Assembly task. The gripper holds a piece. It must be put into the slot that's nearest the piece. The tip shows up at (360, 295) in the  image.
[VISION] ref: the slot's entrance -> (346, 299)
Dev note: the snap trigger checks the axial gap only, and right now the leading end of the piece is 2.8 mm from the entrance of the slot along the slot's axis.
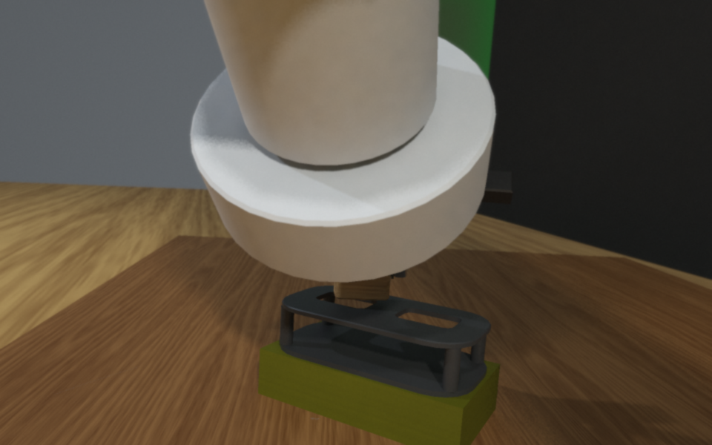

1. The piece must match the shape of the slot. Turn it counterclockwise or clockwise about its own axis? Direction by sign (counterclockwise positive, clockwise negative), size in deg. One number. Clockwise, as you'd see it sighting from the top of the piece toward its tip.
-36.1

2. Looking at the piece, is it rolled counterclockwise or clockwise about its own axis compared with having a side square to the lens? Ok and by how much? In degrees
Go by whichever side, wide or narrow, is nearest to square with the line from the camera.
8.1° counterclockwise

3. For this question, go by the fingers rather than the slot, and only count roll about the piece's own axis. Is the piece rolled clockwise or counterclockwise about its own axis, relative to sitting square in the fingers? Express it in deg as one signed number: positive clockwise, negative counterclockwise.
-17.8

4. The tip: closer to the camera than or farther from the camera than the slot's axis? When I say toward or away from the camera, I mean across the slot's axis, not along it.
closer
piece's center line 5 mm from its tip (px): (361, 282)
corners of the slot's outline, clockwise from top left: (312, 298), (332, 290), (380, 300), (362, 309)
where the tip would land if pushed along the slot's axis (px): (360, 302)
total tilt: 0.0°
